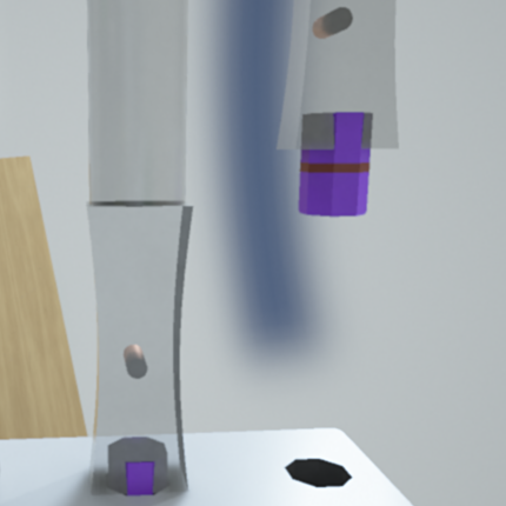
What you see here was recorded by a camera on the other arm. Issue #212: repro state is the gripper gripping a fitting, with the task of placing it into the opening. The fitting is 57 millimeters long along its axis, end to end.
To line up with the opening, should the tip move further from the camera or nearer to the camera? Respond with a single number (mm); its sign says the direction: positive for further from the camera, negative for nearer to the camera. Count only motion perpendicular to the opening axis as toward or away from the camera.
-0.2
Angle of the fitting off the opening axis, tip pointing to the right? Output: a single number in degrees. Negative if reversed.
0
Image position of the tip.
(331, 213)
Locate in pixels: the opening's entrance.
(318, 472)
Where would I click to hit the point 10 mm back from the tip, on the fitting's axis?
(338, 97)
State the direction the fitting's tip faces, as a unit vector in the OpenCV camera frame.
[0.01, 0.98, 0.19]
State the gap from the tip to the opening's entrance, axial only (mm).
24.8
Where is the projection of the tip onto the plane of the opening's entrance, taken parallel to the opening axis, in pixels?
(317, 471)
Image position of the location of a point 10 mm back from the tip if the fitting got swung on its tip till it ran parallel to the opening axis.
(338, 97)
